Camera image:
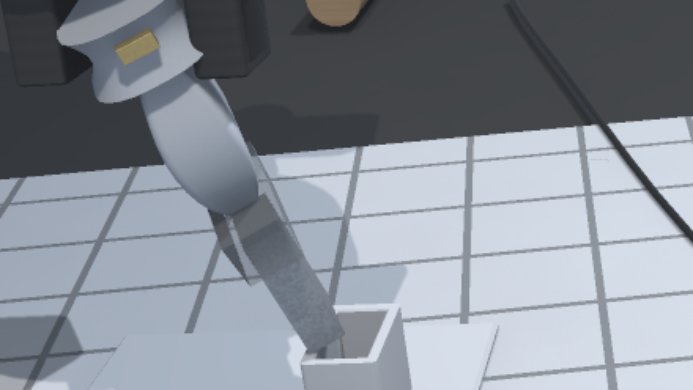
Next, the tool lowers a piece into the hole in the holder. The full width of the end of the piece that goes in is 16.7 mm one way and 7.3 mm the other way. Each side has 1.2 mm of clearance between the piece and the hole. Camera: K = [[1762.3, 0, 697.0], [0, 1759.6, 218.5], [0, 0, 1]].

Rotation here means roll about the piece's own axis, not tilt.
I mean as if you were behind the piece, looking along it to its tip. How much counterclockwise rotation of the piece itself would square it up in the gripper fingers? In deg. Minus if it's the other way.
-25
